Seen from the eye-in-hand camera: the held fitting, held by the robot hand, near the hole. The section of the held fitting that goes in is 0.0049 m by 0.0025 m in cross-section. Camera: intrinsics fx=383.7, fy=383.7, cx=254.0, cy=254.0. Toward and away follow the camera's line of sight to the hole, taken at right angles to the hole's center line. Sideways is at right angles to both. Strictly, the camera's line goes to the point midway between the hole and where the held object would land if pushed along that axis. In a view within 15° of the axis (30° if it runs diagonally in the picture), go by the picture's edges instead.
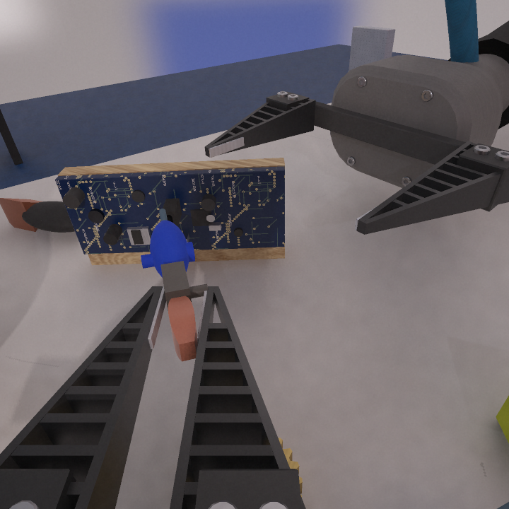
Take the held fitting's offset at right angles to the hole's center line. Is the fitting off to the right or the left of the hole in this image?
The left
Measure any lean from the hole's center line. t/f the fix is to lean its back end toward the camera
false
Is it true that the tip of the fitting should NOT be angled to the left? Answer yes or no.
yes
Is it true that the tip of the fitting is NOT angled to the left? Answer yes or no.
no
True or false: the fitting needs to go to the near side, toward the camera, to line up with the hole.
False
